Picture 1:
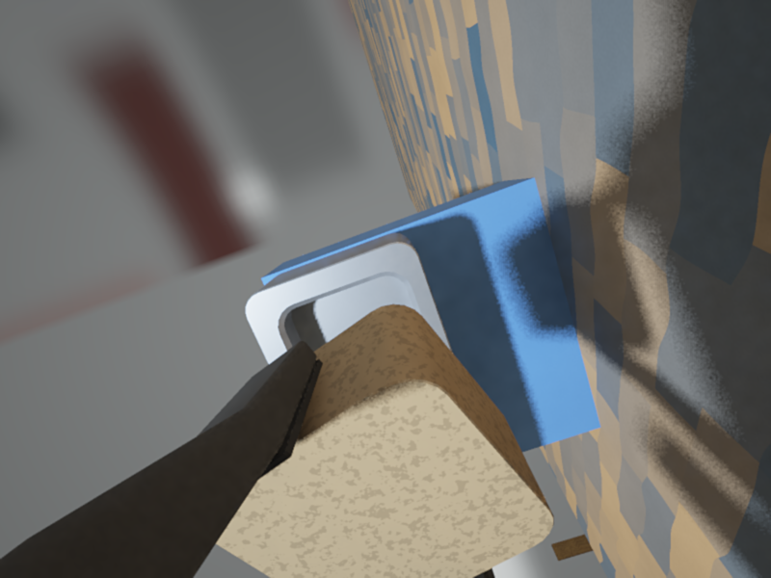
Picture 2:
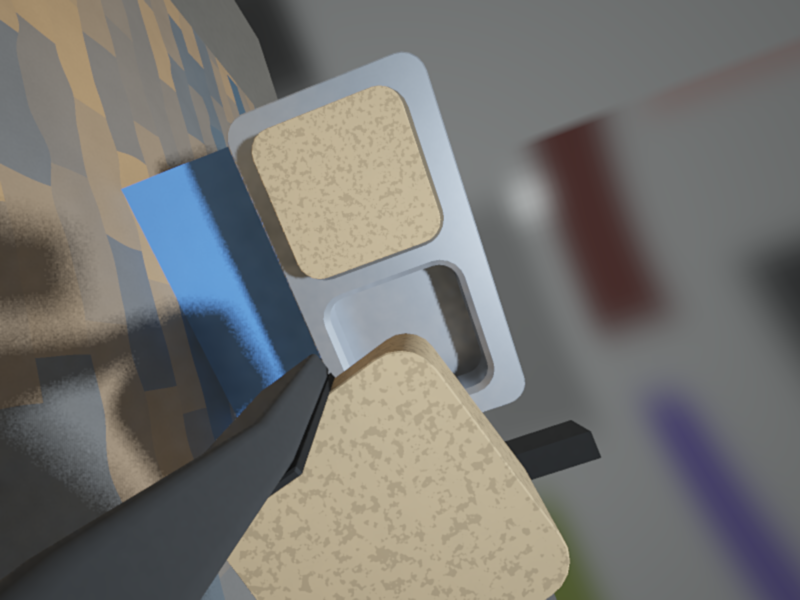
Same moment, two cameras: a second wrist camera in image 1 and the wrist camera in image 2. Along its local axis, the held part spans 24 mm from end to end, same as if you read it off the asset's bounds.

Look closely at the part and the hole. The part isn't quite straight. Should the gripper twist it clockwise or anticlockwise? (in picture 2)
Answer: clockwise
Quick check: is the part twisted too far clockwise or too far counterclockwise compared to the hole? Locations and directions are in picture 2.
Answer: counterclockwise
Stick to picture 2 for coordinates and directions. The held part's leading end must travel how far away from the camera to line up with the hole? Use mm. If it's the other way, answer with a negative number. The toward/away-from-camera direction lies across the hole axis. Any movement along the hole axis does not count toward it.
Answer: -7
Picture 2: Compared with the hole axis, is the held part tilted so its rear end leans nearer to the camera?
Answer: yes
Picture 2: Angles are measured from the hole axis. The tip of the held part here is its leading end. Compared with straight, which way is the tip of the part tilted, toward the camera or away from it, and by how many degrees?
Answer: Away from the camera, 11°
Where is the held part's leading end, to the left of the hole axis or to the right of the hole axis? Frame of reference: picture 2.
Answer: left
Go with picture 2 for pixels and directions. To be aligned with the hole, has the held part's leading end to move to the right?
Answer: yes
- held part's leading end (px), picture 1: [377, 424]
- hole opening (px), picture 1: [361, 351]
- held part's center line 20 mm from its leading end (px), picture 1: [383, 504]
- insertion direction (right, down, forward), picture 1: [-0.01, -0.23, 0.97]
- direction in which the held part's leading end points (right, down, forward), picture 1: [-0.08, -0.42, 0.91]
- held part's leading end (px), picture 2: [391, 470]
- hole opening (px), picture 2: [410, 345]
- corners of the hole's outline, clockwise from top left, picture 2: [322, 306], [453, 259], [494, 381], [372, 422]
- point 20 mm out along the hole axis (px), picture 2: [413, 366]
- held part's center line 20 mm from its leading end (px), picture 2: [382, 521]
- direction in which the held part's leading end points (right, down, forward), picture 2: [0.05, -0.04, 1.00]
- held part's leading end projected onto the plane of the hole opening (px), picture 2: [392, 364]
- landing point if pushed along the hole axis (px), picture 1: [378, 333]
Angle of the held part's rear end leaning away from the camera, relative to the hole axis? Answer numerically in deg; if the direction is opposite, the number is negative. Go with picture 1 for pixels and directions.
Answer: 11
